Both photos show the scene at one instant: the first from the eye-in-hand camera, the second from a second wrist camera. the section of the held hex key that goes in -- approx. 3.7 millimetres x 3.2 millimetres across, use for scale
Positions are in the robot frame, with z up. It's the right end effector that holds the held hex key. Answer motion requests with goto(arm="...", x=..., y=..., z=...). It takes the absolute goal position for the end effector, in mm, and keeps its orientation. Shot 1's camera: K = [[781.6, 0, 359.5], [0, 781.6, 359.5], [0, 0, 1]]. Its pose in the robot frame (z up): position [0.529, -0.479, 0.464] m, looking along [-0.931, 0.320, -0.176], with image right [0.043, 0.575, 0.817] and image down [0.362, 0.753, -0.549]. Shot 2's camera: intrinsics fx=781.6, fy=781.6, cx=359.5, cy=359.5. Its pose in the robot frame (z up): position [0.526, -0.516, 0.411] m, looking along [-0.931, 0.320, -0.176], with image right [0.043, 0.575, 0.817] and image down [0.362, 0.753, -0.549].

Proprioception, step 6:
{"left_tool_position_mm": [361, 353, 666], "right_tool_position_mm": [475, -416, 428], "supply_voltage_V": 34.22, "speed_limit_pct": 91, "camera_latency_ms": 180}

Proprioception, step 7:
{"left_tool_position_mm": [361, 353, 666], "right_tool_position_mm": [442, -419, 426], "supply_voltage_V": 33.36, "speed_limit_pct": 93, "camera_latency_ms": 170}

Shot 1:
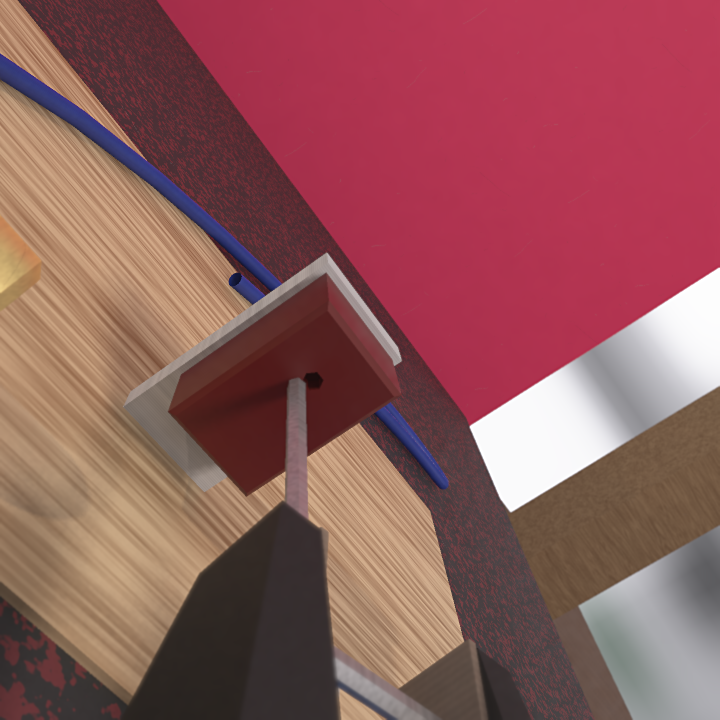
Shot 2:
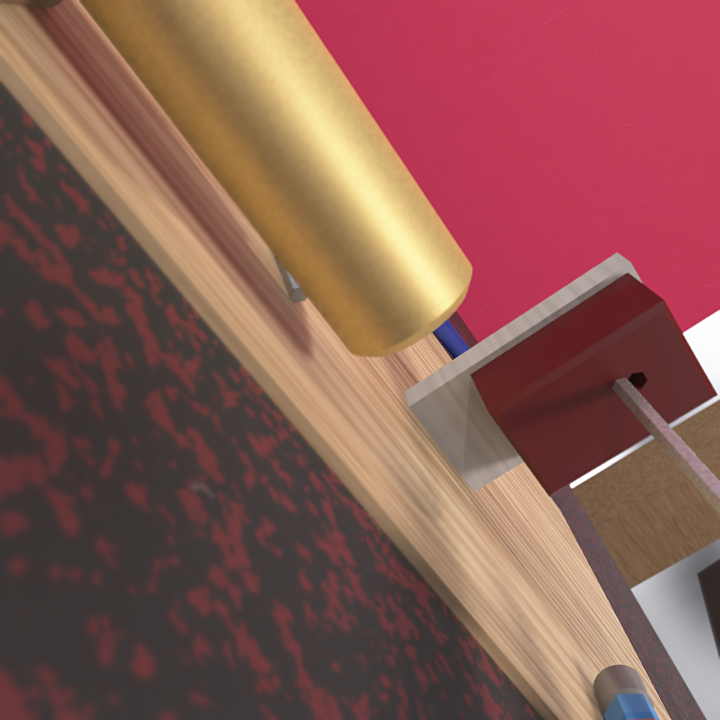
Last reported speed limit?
93%

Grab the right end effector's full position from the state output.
[442, -419, 426]

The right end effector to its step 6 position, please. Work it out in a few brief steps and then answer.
Now at [442, -419, 426]
Move by [33, 3, 2]
x: 442 + 33 = 475
y: -419 + 3 = -416
z: 426 + 2 = 428
=> goto(arm="right", x=475, y=-416, z=428)

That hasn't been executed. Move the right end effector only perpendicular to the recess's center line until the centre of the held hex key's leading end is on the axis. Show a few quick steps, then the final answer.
Now at [442, -419, 426]
Move by [0, 1, 3]
x: 442 + 0 = 442
y: -419 + 1 = -418
z: 426 + 3 = 429
=> goto(arm="right", x=442, y=-418, z=429)
